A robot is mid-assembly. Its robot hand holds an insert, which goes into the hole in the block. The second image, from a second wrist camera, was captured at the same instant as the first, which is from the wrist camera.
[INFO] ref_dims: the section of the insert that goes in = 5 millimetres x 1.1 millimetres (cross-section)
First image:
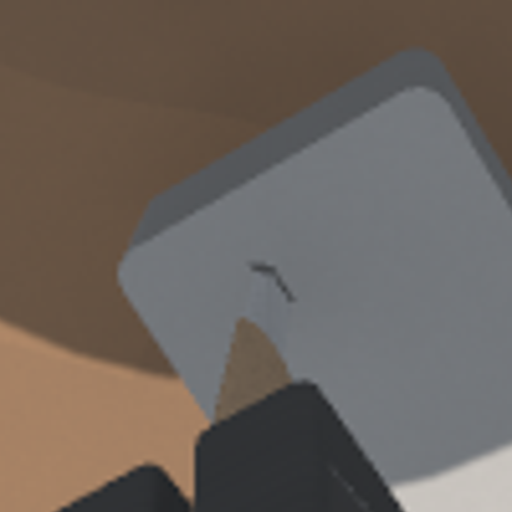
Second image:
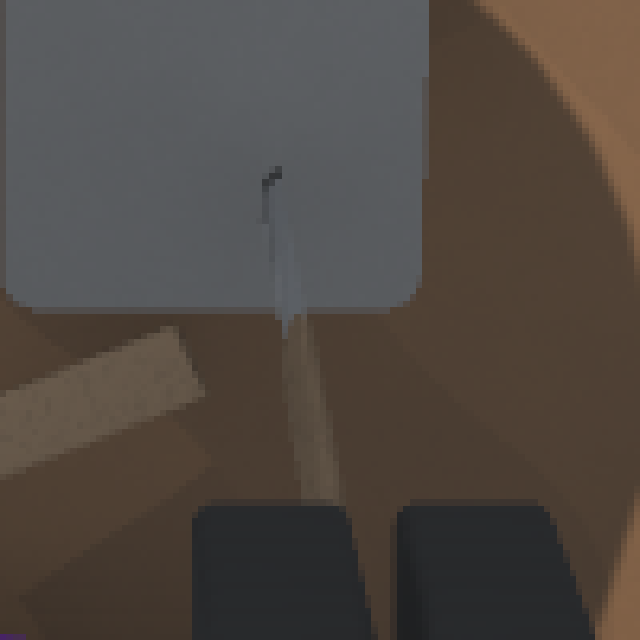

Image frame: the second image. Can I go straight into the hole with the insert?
Yes. It's lined up and straight, so guide it straight in.
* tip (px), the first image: (276, 292)
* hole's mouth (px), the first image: (275, 287)
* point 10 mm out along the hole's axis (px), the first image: (267, 328)
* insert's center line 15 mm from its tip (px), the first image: (264, 358)
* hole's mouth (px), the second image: (271, 201)
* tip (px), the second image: (272, 208)
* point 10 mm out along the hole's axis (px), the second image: (288, 300)
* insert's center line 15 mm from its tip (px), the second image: (299, 364)
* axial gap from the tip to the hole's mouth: 1 mm
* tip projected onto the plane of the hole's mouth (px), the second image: (270, 199)
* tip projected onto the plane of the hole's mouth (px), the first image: (277, 288)

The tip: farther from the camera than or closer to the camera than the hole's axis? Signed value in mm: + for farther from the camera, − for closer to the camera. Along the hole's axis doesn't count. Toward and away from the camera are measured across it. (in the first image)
0
